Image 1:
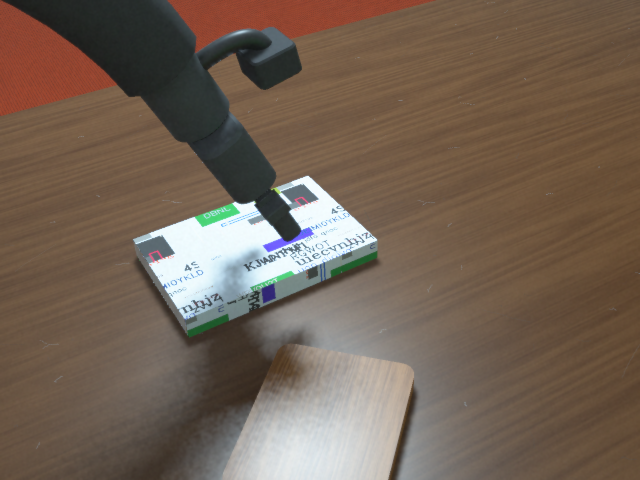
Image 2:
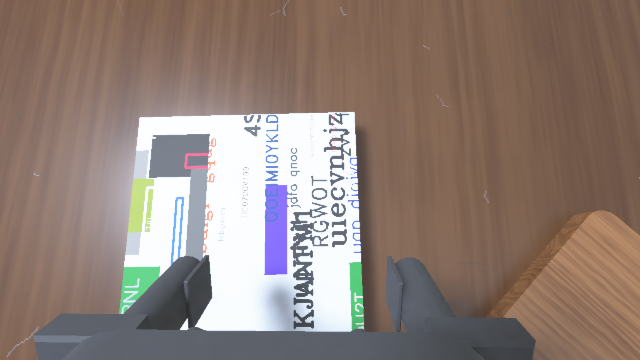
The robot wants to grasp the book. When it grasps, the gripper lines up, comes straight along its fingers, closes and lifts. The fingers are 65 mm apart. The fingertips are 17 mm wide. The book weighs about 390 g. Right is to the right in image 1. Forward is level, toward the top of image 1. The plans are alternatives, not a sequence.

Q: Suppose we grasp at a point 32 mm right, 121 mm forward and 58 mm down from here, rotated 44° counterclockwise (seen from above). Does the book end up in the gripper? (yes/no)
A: no

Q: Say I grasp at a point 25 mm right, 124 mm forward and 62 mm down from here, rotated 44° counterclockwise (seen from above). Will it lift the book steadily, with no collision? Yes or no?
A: No

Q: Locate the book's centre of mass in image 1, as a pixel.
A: (254, 248)

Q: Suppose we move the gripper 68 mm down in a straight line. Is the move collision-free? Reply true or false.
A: false

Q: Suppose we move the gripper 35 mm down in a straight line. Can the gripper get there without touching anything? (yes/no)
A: yes

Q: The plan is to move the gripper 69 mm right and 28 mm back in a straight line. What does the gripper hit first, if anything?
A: Nothing

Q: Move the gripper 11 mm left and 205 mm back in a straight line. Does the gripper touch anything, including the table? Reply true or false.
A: false
